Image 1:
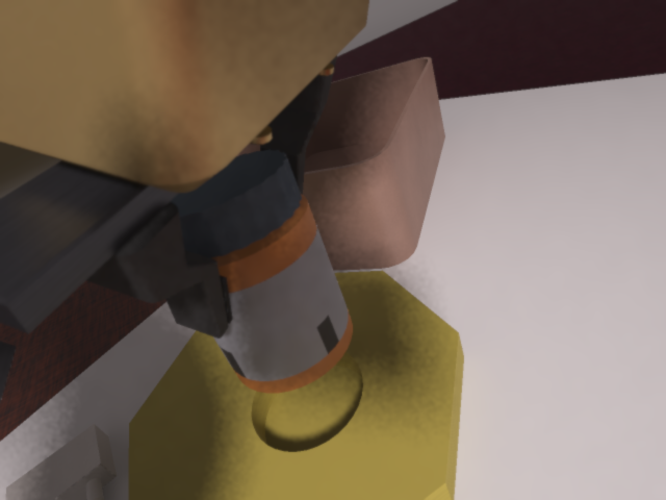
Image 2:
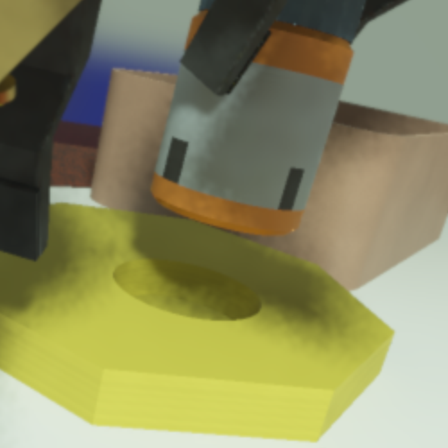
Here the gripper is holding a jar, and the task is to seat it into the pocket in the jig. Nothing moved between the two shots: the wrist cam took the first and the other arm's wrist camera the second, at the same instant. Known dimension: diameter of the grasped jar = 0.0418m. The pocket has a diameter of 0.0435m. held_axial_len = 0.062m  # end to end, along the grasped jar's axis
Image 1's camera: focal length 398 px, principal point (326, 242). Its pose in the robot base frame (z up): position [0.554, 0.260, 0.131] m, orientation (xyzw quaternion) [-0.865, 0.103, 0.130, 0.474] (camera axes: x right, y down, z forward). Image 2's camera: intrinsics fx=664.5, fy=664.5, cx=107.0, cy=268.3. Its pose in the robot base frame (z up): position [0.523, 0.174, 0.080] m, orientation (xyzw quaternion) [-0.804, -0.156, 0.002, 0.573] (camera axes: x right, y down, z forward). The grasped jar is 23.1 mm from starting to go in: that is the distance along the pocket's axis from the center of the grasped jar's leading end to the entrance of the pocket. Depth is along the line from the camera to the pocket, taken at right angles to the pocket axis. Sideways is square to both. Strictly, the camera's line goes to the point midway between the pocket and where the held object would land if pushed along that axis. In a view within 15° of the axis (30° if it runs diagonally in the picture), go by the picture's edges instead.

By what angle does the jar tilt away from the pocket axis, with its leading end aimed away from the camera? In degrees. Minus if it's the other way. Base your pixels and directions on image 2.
-3

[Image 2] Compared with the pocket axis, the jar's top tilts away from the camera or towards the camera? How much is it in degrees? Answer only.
away, 3 degrees

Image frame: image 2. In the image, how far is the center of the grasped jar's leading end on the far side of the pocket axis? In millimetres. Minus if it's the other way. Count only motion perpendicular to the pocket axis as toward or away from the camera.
+1.3

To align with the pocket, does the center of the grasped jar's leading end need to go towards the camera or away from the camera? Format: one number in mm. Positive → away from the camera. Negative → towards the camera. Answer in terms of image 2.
-1.3

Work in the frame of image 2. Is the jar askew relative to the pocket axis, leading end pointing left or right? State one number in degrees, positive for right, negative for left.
-2
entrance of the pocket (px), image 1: (306, 392)
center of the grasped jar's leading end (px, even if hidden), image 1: (295, 344)
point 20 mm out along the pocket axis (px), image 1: (285, 357)
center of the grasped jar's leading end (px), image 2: (222, 213)
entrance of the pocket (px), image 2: (186, 287)
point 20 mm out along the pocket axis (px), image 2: (202, 221)
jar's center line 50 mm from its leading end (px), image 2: (274, 26)
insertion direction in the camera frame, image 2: [-0.18, 0.92, 0.34]
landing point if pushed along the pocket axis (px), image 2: (203, 289)
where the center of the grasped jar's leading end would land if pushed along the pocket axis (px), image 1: (317, 386)
